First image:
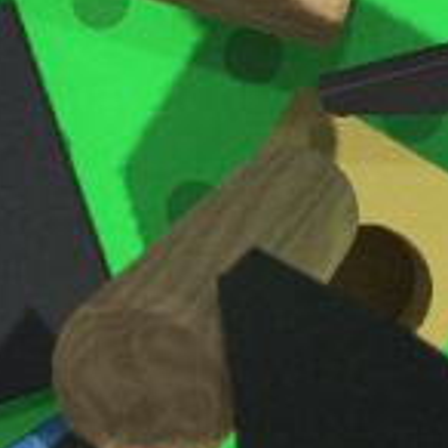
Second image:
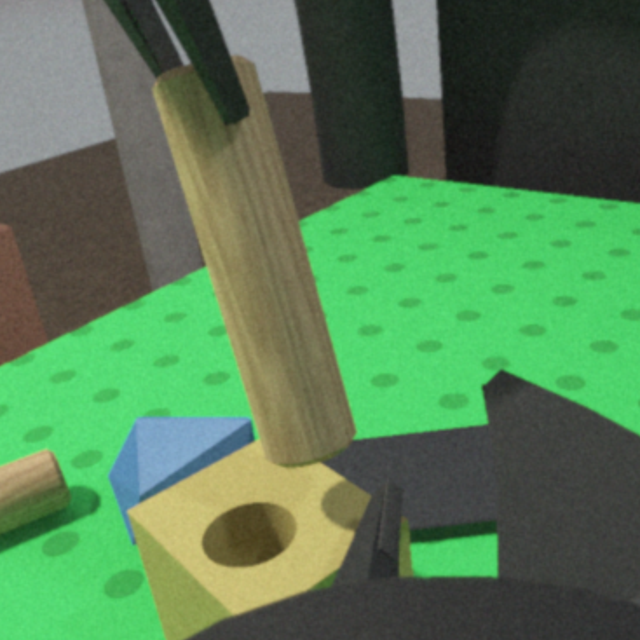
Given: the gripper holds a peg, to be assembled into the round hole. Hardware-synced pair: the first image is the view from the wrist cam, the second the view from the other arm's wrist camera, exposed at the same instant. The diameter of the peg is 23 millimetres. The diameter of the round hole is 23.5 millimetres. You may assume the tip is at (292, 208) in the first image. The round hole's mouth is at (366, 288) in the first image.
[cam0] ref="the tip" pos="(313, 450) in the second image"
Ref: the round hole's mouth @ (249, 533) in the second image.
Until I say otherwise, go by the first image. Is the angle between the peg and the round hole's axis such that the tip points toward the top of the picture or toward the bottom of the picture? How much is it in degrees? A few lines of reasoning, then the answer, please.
Tip at (292, 208)
50 mm back along its center line: (224, 288)
If it were straight, that would be at (291, 210)
The difference has a component of 79.5 px toward the bottom of the picture
At about 7.19 px/mm, that's 79.5 / 7.19 = 11.1 mm
Its back end leans asin(11.1 / 50) = 13° that way, so its tip points toward the top of the picture
Final answer: up, 13 deg
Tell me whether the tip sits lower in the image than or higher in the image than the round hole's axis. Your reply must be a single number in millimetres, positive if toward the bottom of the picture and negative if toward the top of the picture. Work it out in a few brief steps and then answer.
Tip at (292, 208), round hole at (366, 288)
Gap along the axis ≈ 17.1 mm
Pushed straight in, it lands at (293, 208)
Its miss has a component of 79.4 px toward the top of the picture
Scale that way ≈ 5.52 px/mm
Offset = 79.4 / 5.52 = 14.4 mm
Final answer: -14.4
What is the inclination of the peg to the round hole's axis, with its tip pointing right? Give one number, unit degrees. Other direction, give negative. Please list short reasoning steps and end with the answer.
Tip at (292, 208)
50 mm back along its center line: (224, 288)
If it were straight, that would be at (291, 210)
The difference has a component of 67.4 px left
At about 7.21 px/mm, that's 67.4 / 7.21 = 9.3 mm
Its back end leans asin(9.3 / 50) = 11° that way, so its tip points right
Final answer: 11
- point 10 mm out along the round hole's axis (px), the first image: (368, 291)
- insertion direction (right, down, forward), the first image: [0.18, 0.03, 0.98]
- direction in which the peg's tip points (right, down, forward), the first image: [0.36, -0.19, 0.91]
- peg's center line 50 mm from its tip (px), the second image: (255, 251)
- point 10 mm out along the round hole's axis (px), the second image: (242, 501)
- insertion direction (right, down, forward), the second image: [0.10, 0.89, 0.45]
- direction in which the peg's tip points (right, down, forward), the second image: [0.25, 0.94, 0.21]
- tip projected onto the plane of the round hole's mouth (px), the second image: (322, 505)
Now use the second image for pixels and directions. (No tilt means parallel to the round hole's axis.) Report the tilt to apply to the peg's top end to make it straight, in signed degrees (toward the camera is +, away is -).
+16°
